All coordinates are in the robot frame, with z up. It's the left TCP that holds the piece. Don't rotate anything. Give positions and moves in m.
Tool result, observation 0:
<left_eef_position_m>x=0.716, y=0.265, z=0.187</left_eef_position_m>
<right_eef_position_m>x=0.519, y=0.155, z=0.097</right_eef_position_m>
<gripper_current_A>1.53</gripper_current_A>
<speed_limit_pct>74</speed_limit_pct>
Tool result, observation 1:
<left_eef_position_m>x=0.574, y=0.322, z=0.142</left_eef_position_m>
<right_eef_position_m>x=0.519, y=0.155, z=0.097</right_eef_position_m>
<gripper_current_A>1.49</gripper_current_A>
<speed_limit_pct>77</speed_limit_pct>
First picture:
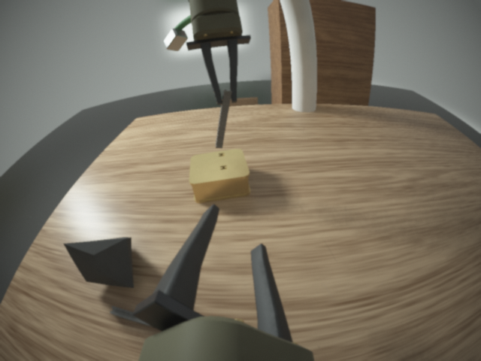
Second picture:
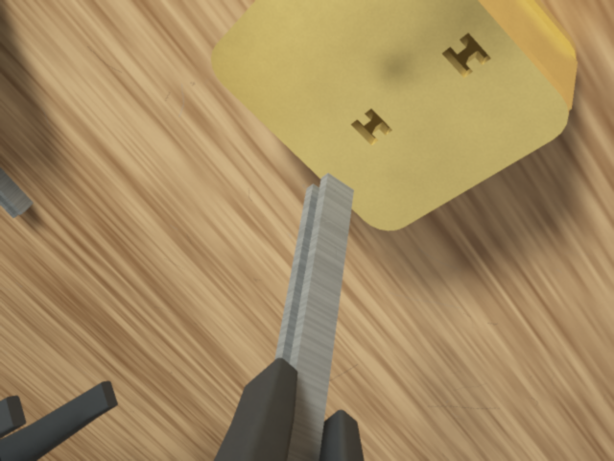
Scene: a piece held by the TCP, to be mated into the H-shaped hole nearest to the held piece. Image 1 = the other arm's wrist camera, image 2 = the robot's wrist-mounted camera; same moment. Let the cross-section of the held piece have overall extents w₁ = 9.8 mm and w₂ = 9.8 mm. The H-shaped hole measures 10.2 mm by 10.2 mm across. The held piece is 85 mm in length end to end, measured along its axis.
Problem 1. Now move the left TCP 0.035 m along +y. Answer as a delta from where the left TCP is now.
x=0.000, y=0.035, z=0.000
